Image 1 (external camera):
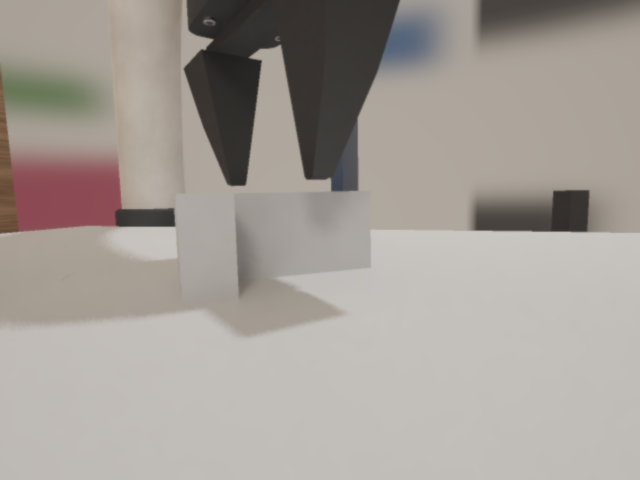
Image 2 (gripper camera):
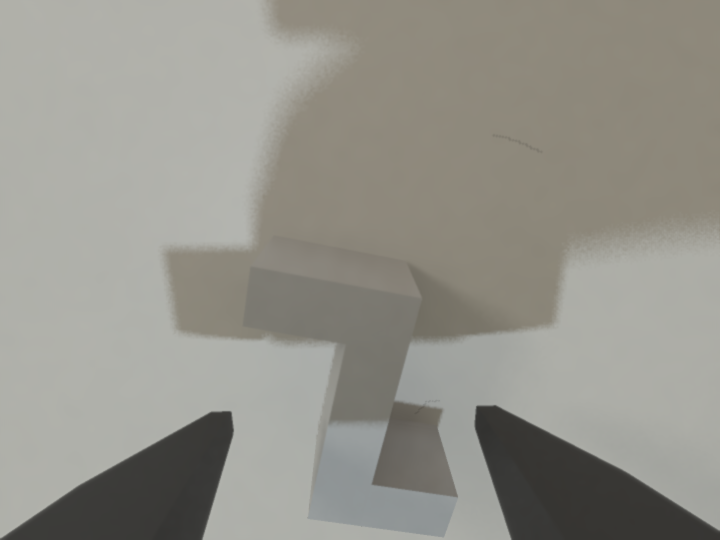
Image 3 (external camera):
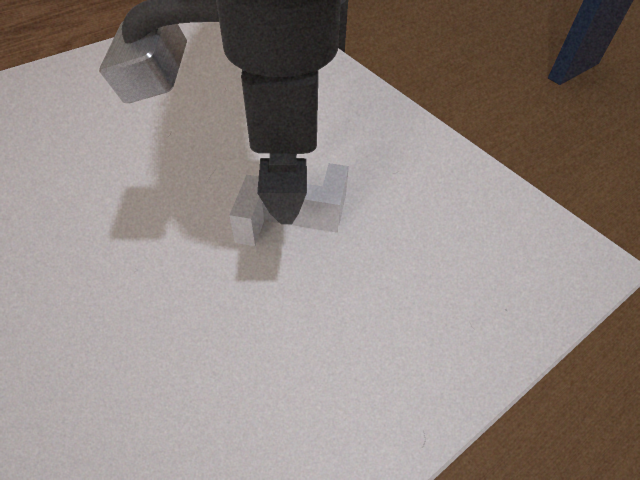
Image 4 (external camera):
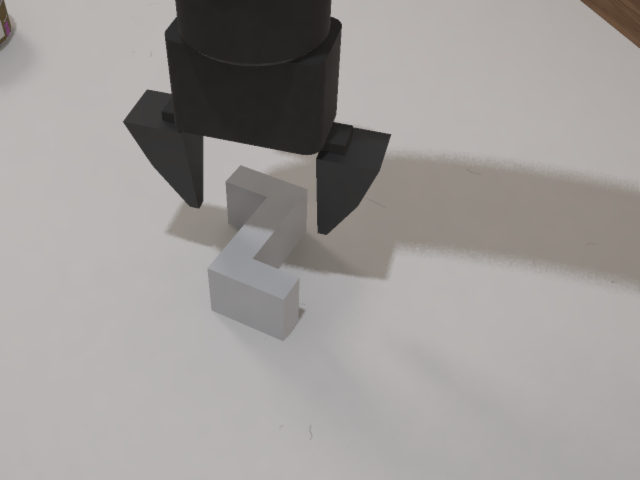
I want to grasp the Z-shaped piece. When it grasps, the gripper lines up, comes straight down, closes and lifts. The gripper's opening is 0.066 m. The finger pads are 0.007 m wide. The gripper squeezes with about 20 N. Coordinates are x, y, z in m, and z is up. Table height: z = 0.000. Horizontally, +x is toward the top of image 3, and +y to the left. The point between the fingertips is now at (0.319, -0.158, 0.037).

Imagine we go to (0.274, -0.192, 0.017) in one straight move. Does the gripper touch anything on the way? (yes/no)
yes
